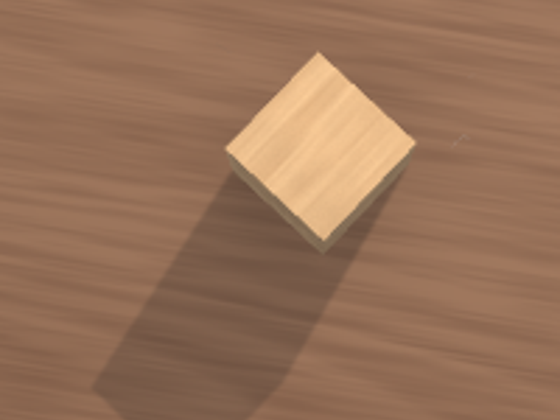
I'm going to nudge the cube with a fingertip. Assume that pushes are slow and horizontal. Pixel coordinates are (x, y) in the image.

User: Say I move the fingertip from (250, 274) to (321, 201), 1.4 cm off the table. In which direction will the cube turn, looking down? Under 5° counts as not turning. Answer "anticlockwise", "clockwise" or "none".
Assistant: anticlockwise
